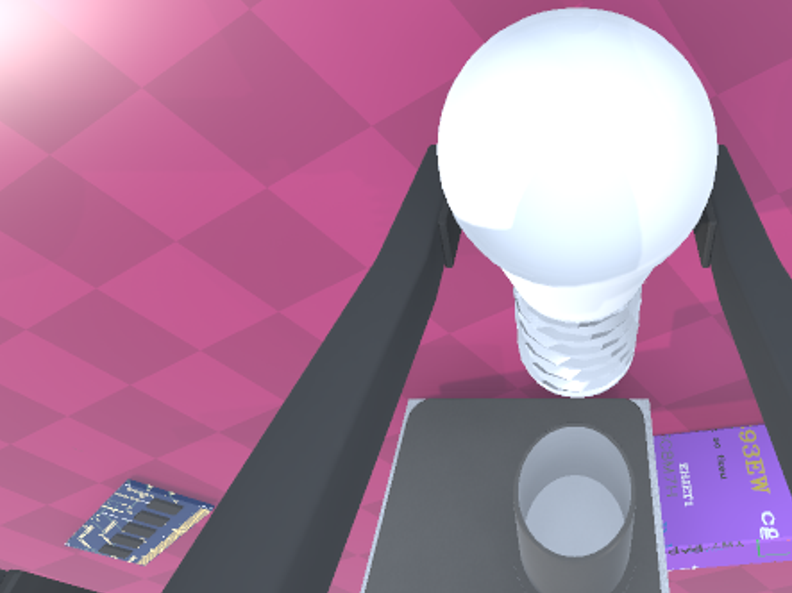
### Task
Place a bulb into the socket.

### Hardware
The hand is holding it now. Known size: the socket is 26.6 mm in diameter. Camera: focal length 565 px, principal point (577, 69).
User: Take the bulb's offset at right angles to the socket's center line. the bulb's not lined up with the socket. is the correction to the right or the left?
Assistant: to the left
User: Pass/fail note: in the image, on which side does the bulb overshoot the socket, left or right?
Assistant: Right
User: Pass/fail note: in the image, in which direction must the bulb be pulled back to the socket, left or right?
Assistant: Left
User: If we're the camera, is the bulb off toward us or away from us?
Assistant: away from us
